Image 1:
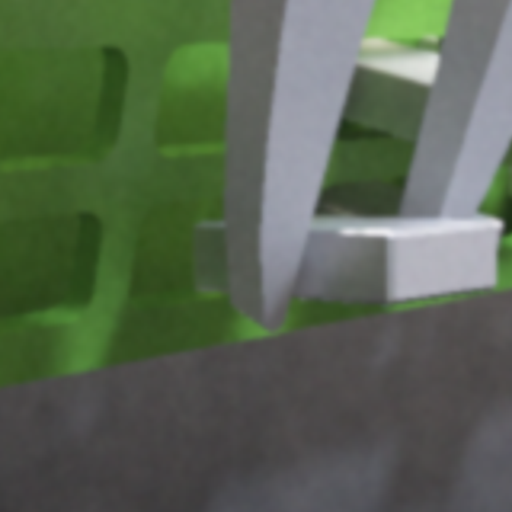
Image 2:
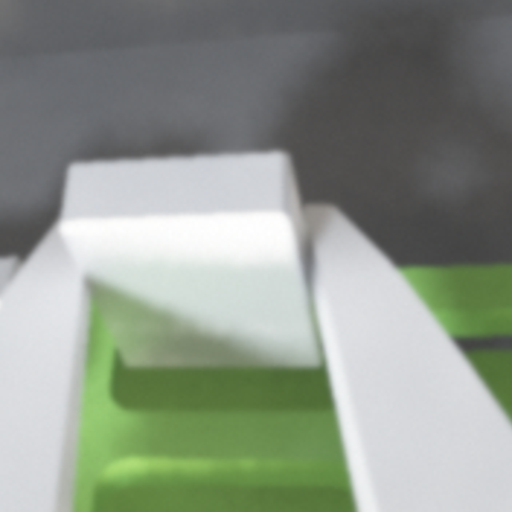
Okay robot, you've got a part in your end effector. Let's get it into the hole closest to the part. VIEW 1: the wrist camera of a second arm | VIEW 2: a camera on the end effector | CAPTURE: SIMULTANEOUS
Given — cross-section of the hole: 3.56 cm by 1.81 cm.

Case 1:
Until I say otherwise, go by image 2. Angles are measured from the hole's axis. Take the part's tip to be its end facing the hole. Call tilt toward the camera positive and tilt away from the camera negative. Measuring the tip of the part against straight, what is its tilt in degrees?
-15°
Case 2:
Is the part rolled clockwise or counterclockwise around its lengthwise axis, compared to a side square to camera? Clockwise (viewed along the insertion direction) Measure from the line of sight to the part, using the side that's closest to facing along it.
clockwise
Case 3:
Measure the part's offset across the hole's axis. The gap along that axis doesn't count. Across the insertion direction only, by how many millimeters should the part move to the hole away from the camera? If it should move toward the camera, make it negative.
+2 mm
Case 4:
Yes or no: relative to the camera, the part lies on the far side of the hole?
No
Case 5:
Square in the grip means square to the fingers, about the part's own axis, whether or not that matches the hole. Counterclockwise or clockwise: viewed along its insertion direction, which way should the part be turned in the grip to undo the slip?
It should be turned counterclockwise in the grip.
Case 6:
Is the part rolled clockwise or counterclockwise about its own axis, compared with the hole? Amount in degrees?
2° clockwise
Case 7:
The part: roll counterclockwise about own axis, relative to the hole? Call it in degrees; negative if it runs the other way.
-2
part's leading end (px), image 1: (246,251)
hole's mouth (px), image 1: (209,249)
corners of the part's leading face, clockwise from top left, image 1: (193,228), (296,219), (296,272), (194,284)
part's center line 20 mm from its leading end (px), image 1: (351,256)
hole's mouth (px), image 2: (228,361)
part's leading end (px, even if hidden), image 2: (223,335)
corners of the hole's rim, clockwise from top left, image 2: (118,318), (346,312), (356,410), (105,412)
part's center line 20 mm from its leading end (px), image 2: (197,261)
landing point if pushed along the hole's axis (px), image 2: (229,373)
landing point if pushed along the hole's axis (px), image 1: (210,236)
